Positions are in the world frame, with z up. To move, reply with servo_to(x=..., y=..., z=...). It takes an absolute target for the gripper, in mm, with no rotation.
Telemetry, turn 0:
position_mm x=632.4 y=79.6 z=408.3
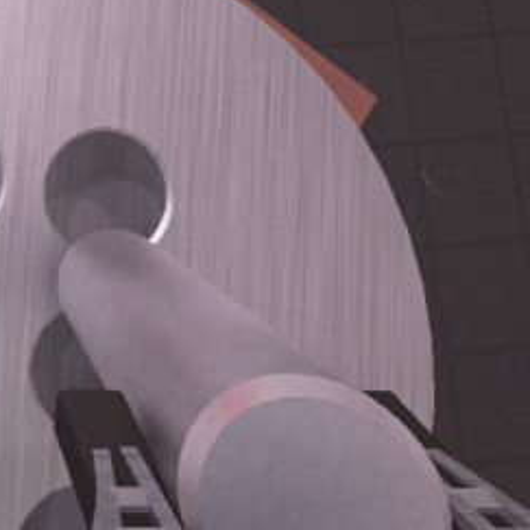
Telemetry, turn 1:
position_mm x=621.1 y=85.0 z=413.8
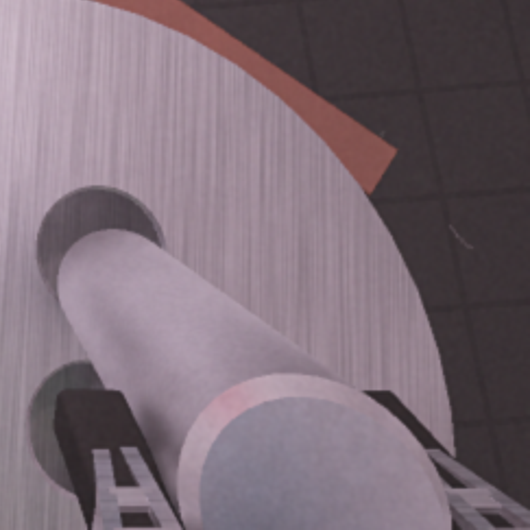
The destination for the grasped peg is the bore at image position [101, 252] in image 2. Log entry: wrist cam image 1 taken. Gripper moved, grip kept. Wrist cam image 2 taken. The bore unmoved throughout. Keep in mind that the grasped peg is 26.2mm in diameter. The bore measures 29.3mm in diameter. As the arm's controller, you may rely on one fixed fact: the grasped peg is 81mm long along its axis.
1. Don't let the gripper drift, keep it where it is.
servo_to(x=621.1, y=85.0, z=413.8)

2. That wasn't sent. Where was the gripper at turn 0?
x=632.4 y=79.6 z=408.3
